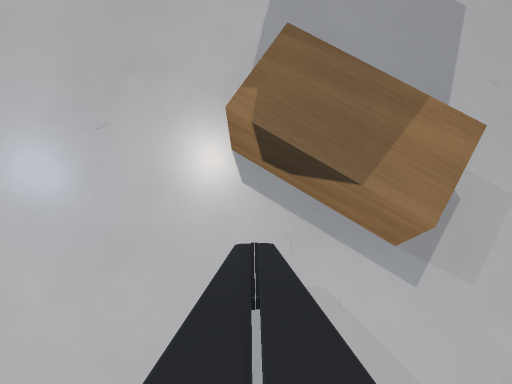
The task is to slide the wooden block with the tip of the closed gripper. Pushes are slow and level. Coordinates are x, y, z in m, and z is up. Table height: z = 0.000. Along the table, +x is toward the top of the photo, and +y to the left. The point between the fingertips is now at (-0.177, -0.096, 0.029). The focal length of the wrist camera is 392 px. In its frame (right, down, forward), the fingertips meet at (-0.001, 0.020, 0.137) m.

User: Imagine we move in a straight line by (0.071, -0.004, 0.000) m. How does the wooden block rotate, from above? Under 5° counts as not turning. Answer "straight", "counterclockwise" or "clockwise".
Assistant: clockwise
